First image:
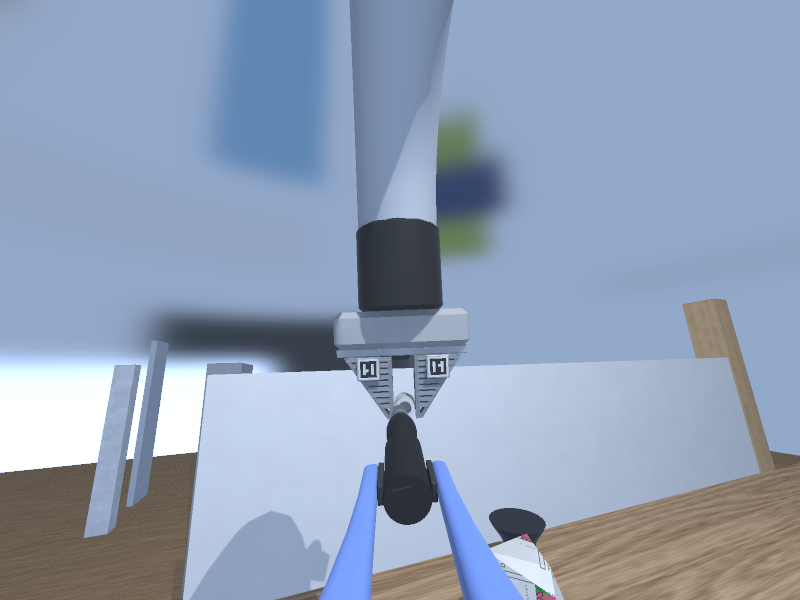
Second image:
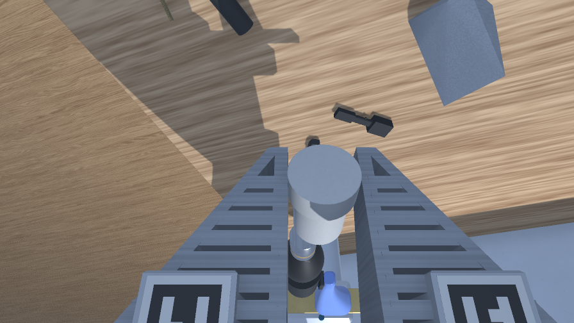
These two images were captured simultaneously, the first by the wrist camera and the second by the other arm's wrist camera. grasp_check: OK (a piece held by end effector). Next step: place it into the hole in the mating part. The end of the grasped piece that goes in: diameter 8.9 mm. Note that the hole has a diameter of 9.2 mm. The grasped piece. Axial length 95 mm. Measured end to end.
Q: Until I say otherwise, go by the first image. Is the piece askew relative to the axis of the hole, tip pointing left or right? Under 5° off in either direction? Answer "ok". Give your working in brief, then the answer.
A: Tip at (399,410)
50 mm back along its center line: (402,444)
If it were straight, that would be at (399,425)
The difference has a component of 2.7 px right
At about 1.91 px/mm, that's 2.7 / 1.91 = 1.4 mm
Its rear end leans asin(1.4 / 50) = 2° that way, so its tip points left
Final answer: ok
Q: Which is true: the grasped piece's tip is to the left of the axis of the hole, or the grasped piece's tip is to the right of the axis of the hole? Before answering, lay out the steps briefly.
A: Tip at (399,410), hole at (404,408)
Gap along the axis ≈ 9.6 mm
Pushed straight in, it lands at (399,408)
Its miss has a component of 5.5 px left
Scale that way ≈ 1.39 px/mm
Offset = 5.5 / 1.39 = 4.0 mm
Final answer: left
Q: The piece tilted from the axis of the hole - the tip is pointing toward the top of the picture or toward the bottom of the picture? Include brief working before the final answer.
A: Tip at (399,410)
50 mm back along its center line: (402,444)
If it were straight, that would be at (399,425)
The difference has a component of 19.0 px toward the bottom of the picture
At about 2.05 px/mm, that's 19.0 / 2.05 = 9.3 mm
Its rear end leans asin(9.3 / 50) = 11° that way, so its tip points toward the top of the picture
Final answer: up
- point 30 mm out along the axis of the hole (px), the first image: (406,415)
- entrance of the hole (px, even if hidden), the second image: (318,221)
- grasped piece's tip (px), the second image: (303,235)
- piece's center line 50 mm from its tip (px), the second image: (302,265)
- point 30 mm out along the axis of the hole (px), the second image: (312,261)
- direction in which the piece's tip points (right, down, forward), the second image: [-0.02, -0.46, -0.89]
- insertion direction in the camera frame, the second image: [0.00, -0.62, -0.79]
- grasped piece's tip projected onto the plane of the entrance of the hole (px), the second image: (304,220)
